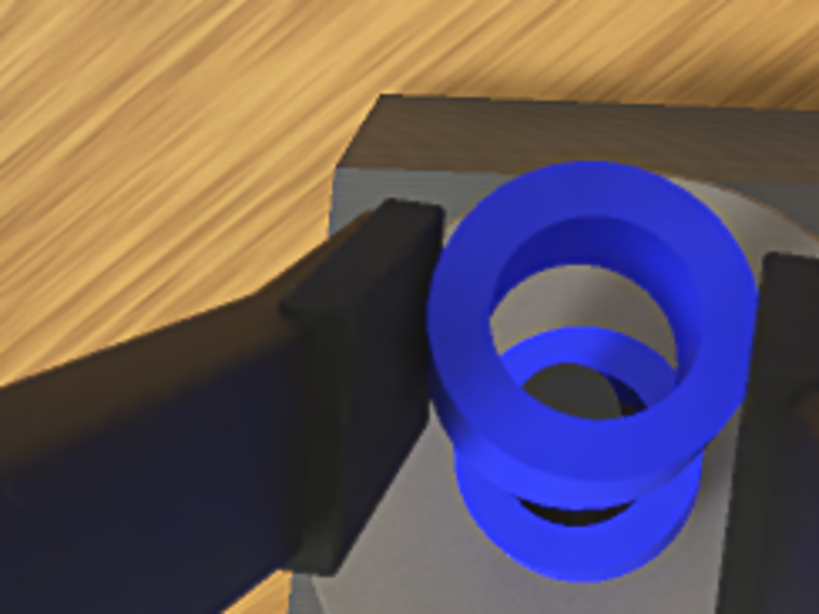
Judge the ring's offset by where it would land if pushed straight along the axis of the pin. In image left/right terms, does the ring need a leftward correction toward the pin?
Yes
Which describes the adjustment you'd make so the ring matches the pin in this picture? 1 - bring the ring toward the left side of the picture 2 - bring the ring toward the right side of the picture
1
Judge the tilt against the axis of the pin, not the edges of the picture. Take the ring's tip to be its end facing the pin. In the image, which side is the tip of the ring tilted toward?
Left
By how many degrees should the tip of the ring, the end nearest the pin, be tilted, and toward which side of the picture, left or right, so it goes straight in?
10° to the right
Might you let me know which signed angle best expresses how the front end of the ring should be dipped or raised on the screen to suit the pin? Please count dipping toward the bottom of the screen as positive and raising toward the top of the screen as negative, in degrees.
-3°
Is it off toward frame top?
Yes
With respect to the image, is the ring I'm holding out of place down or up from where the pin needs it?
up
